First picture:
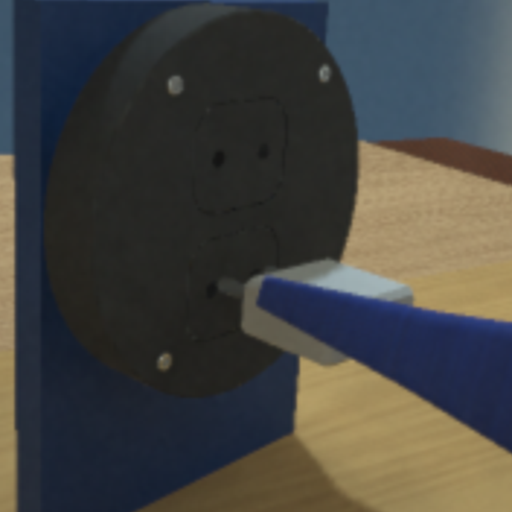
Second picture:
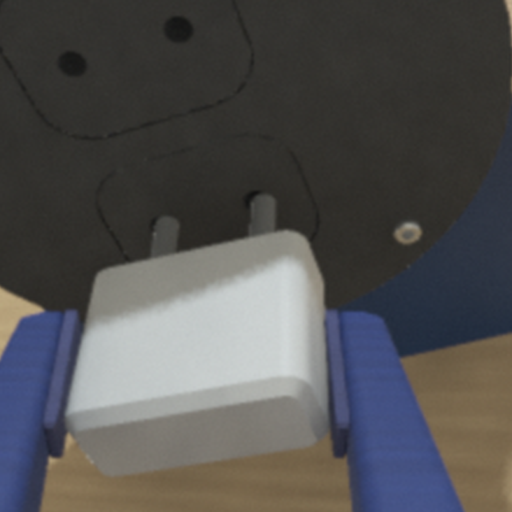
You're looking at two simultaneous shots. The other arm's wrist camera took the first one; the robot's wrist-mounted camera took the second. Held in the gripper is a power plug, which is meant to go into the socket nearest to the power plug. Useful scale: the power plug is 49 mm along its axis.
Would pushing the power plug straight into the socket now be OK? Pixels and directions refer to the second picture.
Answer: No. Tilt the power plug's rear end 2° to the right, pivoting on its tip. Move the power plug 1.2 mm to the left and 2.4 mm away from the viewer. Then push it straight in.
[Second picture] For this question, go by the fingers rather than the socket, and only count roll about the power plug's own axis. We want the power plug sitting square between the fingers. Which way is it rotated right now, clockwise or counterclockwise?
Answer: Right now it's rotated counterclockwise, by 19°.
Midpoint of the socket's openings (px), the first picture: (234, 283)
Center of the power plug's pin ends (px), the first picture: (244, 278)
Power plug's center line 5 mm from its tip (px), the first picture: (256, 282)
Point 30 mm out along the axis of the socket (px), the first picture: (313, 311)
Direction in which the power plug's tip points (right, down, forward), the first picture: [-0.72, -0.24, 0.65]
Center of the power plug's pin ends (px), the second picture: (215, 212)
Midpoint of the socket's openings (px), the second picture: (208, 213)
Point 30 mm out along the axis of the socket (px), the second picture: (203, 334)
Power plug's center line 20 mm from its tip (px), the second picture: (207, 291)
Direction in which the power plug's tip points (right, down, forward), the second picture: [0.04, -0.65, 0.76]
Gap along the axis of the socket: 2.3 mm
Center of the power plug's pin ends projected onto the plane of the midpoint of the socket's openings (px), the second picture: (215, 204)
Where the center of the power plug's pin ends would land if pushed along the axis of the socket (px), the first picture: (239, 276)
